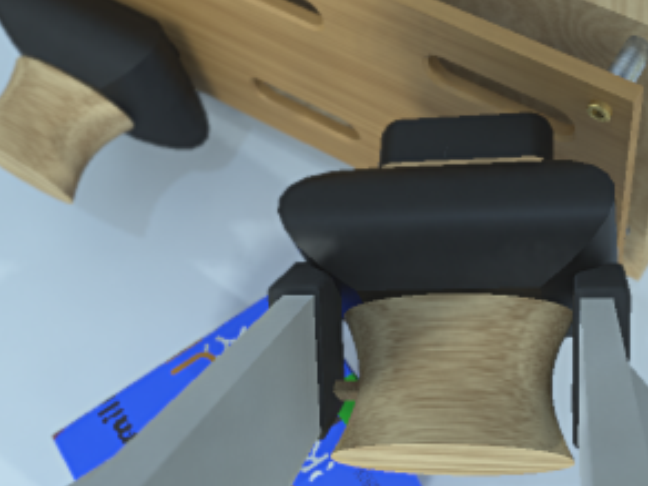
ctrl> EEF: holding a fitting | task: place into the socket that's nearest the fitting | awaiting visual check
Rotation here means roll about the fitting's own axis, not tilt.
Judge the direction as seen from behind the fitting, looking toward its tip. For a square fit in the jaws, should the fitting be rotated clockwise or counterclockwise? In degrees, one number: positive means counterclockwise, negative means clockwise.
-4

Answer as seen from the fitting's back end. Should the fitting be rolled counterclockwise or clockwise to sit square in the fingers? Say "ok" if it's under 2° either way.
clockwise

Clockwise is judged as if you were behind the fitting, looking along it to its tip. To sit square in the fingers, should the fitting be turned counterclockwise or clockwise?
clockwise

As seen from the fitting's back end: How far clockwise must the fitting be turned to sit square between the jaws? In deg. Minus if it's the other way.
4
